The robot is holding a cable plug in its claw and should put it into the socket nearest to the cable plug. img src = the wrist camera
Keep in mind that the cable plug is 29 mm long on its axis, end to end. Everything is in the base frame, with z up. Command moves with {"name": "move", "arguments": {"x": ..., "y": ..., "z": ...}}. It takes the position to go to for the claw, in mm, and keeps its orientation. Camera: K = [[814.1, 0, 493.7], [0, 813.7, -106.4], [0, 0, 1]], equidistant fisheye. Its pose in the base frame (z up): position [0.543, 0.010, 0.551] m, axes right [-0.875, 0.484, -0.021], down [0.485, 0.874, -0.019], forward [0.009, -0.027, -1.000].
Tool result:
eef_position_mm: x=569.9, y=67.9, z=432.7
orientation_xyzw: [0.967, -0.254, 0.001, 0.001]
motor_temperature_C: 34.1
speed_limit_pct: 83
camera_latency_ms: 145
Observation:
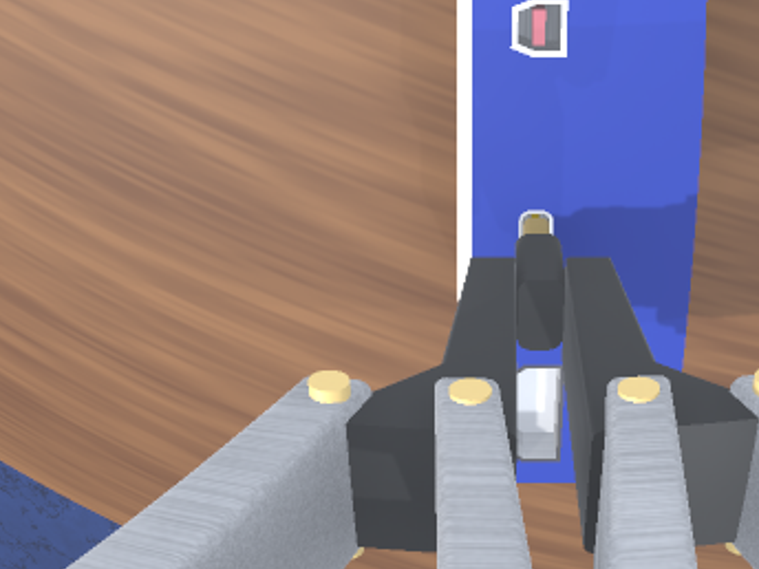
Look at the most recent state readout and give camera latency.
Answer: 145 ms
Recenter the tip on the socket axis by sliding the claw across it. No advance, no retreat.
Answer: {"name": "move", "arguments": {"x": 569.9, "y": 67.9, "z": 432.7}}
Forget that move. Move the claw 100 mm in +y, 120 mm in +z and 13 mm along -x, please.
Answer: {"name": "move", "arguments": {"x": 556.9, "y": 167.9, "z": 552.7}}
